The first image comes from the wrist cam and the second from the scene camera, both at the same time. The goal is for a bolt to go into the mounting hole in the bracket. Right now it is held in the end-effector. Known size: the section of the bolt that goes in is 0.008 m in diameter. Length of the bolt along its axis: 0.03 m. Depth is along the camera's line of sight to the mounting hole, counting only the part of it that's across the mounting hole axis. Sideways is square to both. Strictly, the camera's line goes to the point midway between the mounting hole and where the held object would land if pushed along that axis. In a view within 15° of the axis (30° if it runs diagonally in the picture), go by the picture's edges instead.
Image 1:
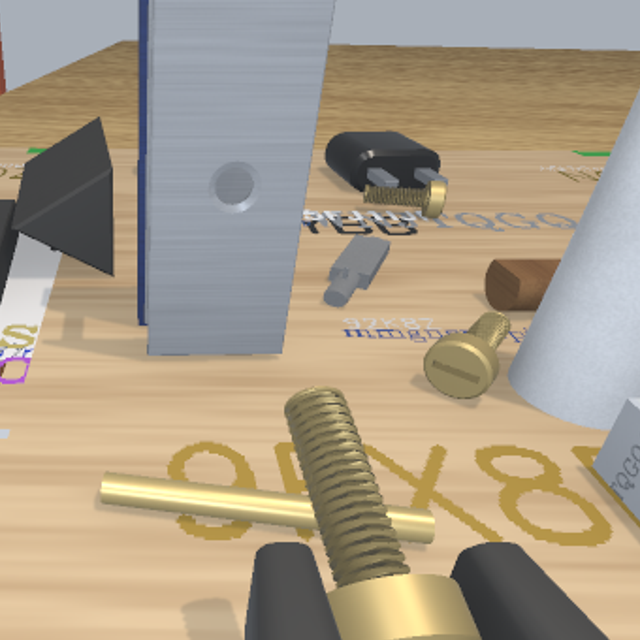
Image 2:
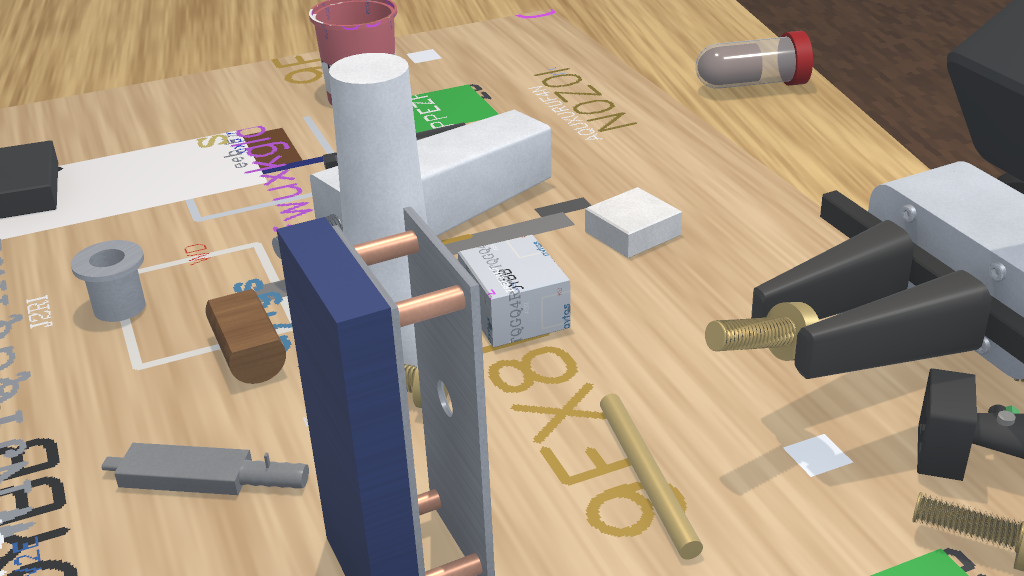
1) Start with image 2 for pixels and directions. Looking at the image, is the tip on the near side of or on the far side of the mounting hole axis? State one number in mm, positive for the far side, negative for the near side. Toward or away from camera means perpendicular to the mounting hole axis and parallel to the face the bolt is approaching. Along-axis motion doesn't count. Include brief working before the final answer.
Image 2: tip at (714, 336), mounting hole at (453, 395)
Image 1: tip at (313, 402), mounting hole at (234, 187)
Let g be the gap along the axis, d the offset away from image 2's camera, and s the offset downward in image 2
s ≈ 5.7 mm
In image 2 it looks 66.4 mm out along the axis: 0.96 g - 0.28 d = 66.4
In image 1 it looks 28.8 mm out along the axis: 0.36 g + 0.9 d + 0.27 s = 28.8
Solving: g = 69.9 mm, d = 2.3 mm
=> 2.3

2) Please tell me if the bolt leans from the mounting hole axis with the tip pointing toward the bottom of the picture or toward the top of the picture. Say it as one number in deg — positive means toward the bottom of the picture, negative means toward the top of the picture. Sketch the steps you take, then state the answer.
Tip at (714, 336)
20 mm back along its center line: (773, 332)
If it were straight, that would be at (780, 314)
The difference has a component of 15.3 px toward the bottom of the picture
At about 3.92 px/mm, that's 15.3 / 3.92 = 3.9 mm
Its rear end leans asin(3.9 / 20) = 11° that way, so its tip points toward the top of the picture
=> -11

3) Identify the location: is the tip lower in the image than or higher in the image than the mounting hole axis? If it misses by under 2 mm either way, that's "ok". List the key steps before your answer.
Tip at (714, 336), mounting hole at (453, 395)
Gap along the axis ≈ 69.9 mm
Pushed straight in, it lands at (457, 420)
Its miss has a component of 25.1 px toward the bottom of the picture
Scale that way ≈ 4.42 px/mm
Offset = 25.1 / 4.42 = 5.7 mm
=> lower

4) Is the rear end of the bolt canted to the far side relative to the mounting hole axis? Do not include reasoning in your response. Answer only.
yes
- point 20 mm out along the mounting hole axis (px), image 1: (252, 219)
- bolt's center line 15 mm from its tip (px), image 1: (350, 513)
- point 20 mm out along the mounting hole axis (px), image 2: (531, 370)
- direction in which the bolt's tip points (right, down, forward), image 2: [-0.85, 0.02, -0.53]
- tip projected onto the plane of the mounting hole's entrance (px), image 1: (225, 213)
